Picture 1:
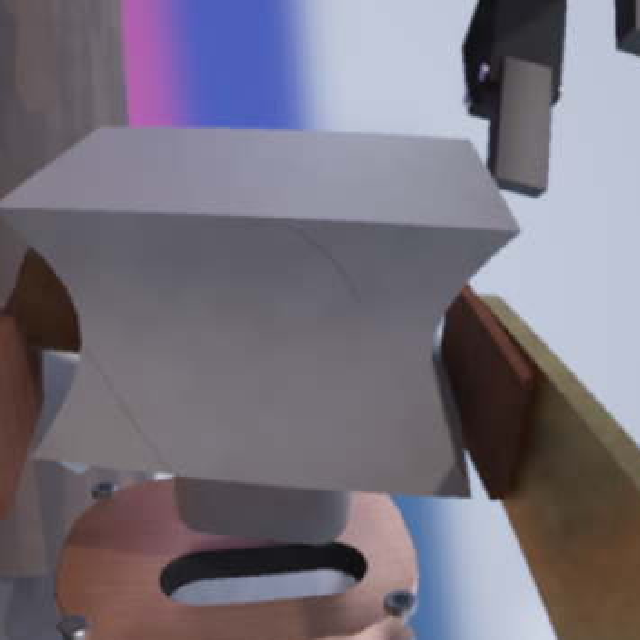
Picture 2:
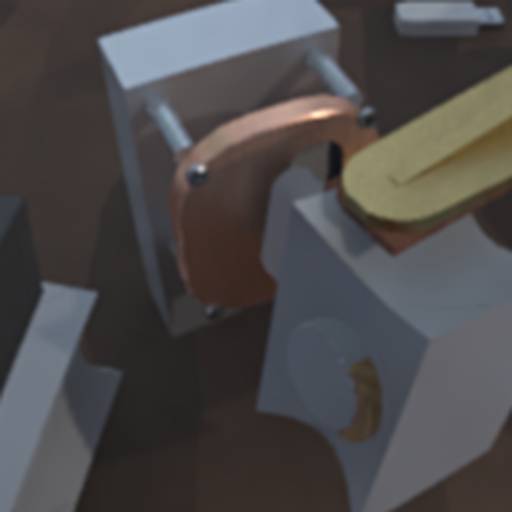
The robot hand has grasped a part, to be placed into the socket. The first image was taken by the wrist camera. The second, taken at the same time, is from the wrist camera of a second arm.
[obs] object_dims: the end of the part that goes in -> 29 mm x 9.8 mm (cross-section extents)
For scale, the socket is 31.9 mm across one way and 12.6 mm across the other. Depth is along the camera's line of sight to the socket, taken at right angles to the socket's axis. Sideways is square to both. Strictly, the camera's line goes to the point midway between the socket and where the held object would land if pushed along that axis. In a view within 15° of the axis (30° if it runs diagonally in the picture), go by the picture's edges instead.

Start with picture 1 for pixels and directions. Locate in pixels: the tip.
(261, 520)
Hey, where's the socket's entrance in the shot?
(263, 572)
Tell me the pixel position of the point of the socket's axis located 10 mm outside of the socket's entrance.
(260, 521)
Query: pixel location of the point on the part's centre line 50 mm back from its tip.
(266, 238)
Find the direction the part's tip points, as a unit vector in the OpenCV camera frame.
[0.03, 0.90, 0.43]
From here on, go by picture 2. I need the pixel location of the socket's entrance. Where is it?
(314, 195)
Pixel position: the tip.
(283, 218)
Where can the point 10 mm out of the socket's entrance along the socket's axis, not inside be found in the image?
(335, 225)
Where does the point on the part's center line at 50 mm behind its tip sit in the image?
(431, 370)
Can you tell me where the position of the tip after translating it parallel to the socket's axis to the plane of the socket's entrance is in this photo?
(276, 207)
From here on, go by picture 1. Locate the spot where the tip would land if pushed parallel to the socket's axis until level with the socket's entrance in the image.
(262, 537)
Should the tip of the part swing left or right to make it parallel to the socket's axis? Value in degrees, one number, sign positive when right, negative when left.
3.8
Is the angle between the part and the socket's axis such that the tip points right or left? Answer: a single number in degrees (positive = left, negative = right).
3.8
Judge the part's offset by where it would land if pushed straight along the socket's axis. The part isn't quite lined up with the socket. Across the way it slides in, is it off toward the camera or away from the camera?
away
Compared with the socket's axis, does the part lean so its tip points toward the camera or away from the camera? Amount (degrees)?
away, 8.6 degrees
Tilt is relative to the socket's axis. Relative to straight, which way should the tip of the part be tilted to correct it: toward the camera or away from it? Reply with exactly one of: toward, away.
toward
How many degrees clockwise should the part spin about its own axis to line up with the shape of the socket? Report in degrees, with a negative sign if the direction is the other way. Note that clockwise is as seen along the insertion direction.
-11.5
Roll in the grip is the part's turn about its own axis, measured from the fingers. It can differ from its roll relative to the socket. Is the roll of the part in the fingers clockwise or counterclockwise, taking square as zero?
clockwise
